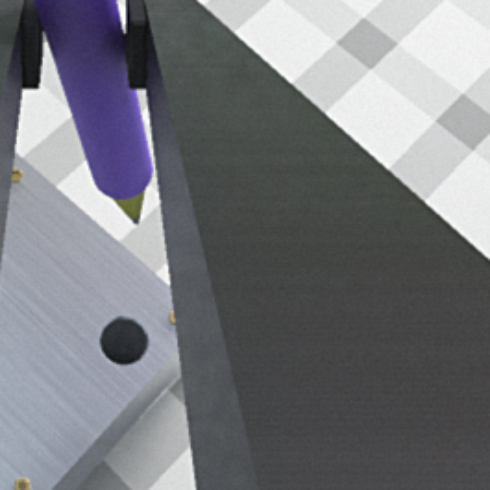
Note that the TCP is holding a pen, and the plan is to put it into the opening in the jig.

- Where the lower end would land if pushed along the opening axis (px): [122, 357]
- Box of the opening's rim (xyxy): [100, 318, 146, 364]
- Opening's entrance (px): [123, 340]
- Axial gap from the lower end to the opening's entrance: 89.6 mm
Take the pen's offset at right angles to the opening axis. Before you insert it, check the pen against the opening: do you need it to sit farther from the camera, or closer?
Farther
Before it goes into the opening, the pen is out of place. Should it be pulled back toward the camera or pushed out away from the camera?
Pushed out
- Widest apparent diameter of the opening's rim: 47 px
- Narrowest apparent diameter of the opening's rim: 46 px
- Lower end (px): [136, 222]
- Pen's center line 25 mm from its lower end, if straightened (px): [142, 165]
